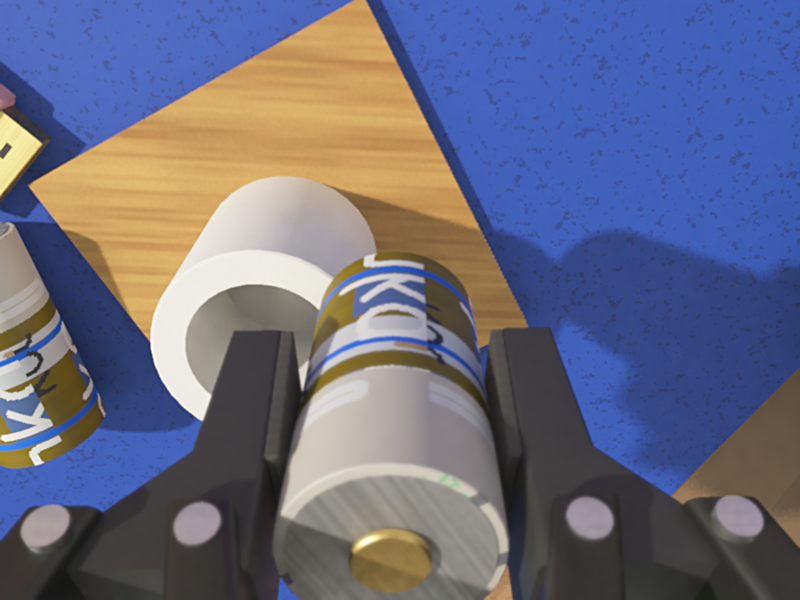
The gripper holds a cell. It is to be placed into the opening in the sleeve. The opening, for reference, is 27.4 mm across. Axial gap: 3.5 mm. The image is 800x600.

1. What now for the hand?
Swing the cell's back end 2° toward the camera, pivoting on its leading end. Move the cell 21.9 mm left and 12.6 mm away from the camera. Then slide it straight in.

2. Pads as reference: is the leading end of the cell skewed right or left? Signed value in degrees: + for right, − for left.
+1

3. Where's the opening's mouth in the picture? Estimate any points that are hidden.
(262, 352)

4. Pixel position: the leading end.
(396, 319)

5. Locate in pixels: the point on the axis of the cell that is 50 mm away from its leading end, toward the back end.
(390, 556)

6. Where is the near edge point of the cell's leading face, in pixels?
(410, 251)

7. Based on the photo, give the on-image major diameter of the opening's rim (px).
155 px

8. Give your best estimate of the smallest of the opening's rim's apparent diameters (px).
129 px

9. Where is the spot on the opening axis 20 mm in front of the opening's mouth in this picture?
(241, 420)

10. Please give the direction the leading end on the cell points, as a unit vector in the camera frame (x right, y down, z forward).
[0.01, -0.49, 0.87]

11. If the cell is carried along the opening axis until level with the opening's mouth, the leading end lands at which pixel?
(395, 310)

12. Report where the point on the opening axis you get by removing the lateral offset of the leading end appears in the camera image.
(259, 363)
